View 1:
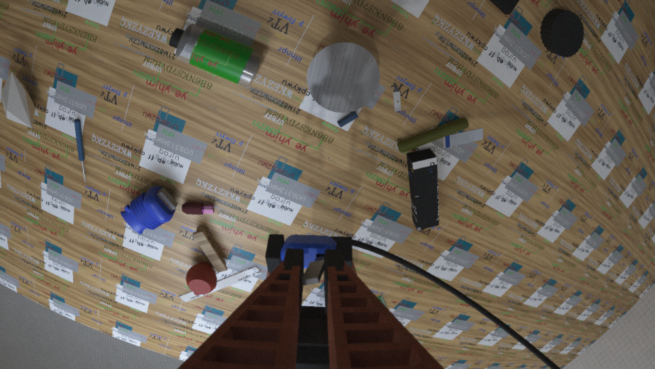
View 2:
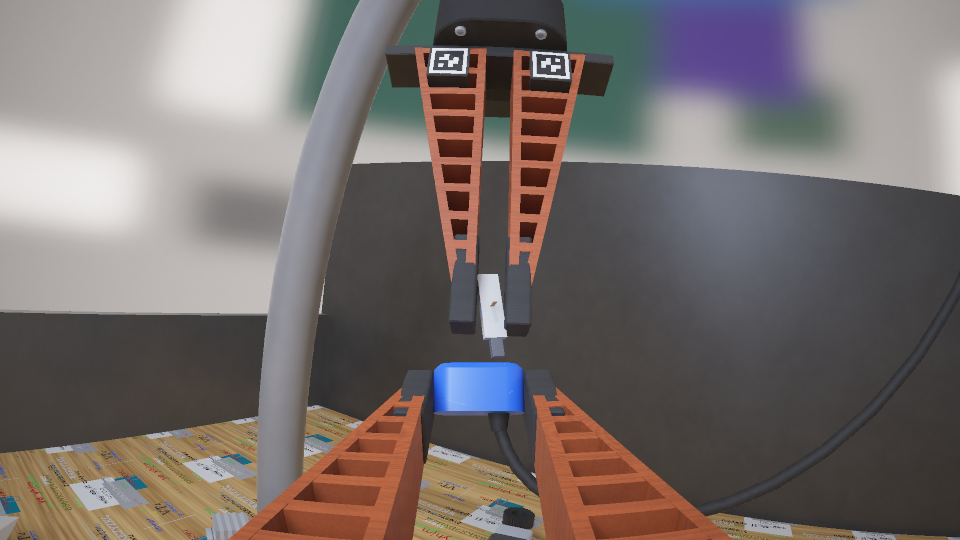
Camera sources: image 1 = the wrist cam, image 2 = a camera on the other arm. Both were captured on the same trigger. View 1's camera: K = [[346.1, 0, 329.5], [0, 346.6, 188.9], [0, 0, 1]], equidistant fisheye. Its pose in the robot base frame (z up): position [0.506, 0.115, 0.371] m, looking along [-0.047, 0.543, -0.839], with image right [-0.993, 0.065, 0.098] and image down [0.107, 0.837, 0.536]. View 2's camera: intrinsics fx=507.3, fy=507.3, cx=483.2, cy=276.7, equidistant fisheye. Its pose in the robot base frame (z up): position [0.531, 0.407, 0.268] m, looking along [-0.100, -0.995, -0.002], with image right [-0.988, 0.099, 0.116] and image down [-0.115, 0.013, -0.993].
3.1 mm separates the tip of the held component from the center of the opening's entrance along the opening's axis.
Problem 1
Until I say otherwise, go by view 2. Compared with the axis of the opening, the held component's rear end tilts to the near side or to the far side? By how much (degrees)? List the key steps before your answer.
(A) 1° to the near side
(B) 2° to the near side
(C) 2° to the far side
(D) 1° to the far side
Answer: Leading end at (498,356)
30 mm back along its center line: (486,275)
If it were straight, that would be at (496,273)
The difference has a component of 1.1 px to the far side
At about 1.04 px/mm, that's 1.1 / 1.04 = 1.1 mm
Its rear end leans asin(1.1 / 30) = 2° that way, so its leading end points to the near side
Answer: C
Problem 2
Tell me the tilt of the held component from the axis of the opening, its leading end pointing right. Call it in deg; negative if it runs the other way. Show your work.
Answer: Leading end at (498,356)
30 mm back along its center line: (486,275)
If it were straight, that would be at (496,273)
The difference has a component of 10.2 px left
At about 2.82 px/mm, that's 10.2 / 2.82 = 3.6 mm
Its rear end leans asin(3.6 / 30) = 7° that way, so its leading end points right
Answer: 7
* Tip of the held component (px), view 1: (320,258)
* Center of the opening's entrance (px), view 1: (320,256)
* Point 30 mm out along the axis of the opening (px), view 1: (318,281)
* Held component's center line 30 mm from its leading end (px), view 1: (309,281)
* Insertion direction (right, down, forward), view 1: [0.01, -0.19, 0.98]
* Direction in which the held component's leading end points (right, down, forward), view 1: [0.13, -0.14, 0.98]
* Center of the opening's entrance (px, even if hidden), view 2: (498,366)
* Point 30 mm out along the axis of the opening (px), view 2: (496,282)
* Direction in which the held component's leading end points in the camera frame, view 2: [0.13, 0.91, -0.40]
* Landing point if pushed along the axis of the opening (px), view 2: (498,366)
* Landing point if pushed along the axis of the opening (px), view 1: (320,256)
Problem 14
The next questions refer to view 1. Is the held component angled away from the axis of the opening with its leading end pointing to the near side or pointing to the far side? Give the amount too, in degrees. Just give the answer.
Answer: Far side, 2°
